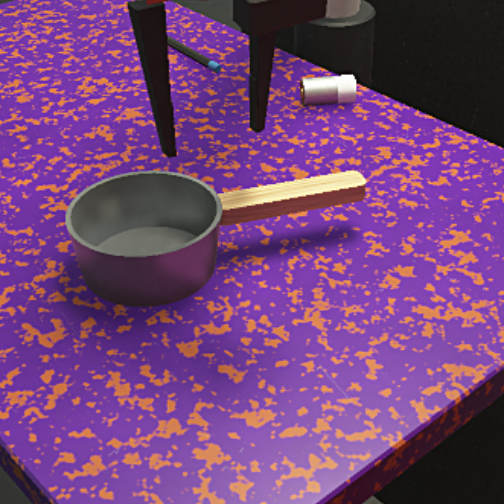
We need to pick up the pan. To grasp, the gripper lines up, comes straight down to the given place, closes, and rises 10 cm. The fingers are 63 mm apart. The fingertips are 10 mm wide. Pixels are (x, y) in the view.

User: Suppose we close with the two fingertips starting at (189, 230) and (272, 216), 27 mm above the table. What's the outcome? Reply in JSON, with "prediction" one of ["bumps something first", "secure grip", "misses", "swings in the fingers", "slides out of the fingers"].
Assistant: {"prediction": "bumps something first"}
